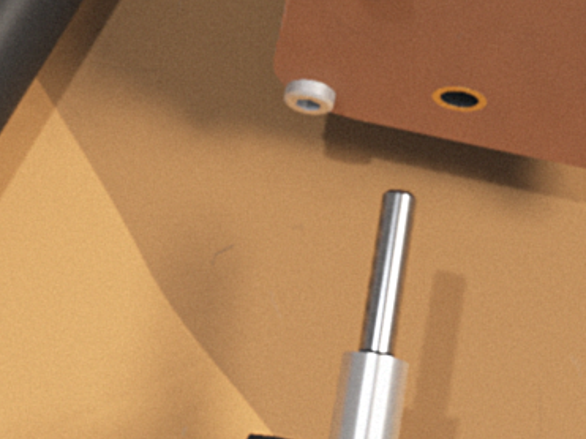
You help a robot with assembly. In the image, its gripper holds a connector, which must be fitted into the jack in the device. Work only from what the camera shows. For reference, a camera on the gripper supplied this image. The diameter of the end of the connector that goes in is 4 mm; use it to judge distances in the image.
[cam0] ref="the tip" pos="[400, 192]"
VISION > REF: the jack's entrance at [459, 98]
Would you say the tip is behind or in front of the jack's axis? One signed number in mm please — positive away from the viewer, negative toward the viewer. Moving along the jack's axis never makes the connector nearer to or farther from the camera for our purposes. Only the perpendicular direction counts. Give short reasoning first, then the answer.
Tip at [400, 192], jack at [459, 98]
Gap along the axis ≈ 15.6 mm
Pushed straight in, it lands at [419, 67]
Its miss has a component of 25.5 px toward the viewer
Scale that way ≈ 3.65 px/mm
Offset = 25.5 / 3.65 = 7.0 mm
Answer: -7.0
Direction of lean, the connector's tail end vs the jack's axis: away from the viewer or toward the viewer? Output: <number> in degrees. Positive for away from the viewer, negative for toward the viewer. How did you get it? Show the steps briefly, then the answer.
If it were straight, the connector would be seen about 69° from end-on
It's seen about 76° from end-on
Its tail end leans 76 - 69 = 7° away from the viewer, so its tip points toward the viewer
Answer: 7
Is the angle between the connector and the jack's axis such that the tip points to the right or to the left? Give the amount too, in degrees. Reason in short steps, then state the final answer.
Tip at [400, 192]
20 mm back along its center line: [372, 378]
If it were straight, that would be at [373, 374]
The difference has a component of 0.9 px to the left
At about 9.62 px/mm, that's 0.9 / 9.62 = 0.1 mm
Its tail end leans asin(0.1 / 20) = 0° that way
Answer: 0 deg
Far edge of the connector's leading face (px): [400, 195]
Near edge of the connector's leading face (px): [400, 189]
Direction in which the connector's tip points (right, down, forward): [0.17, -0.91, 0.39]
